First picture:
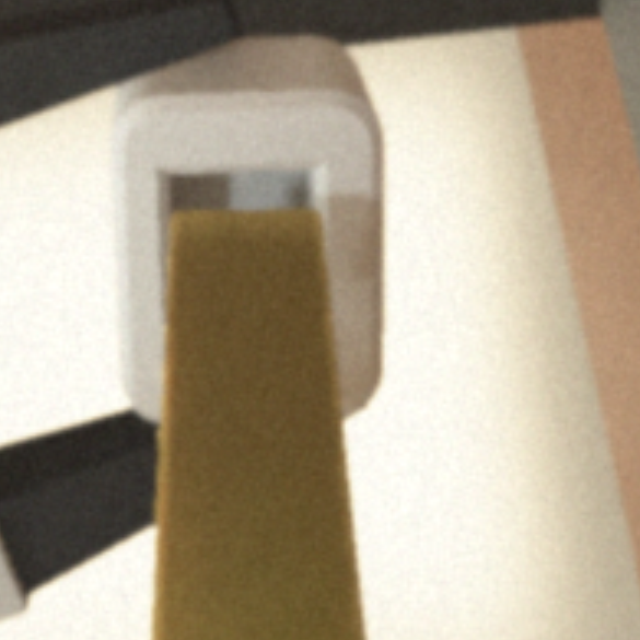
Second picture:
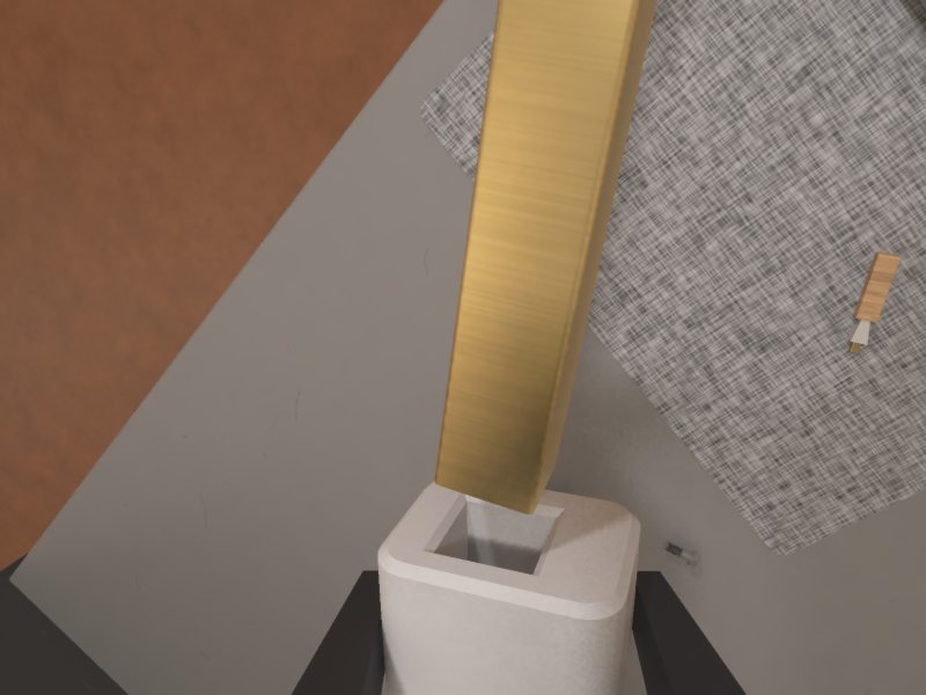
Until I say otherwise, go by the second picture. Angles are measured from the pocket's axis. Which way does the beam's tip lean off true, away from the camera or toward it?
Away
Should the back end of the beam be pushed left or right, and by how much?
Left, 8°
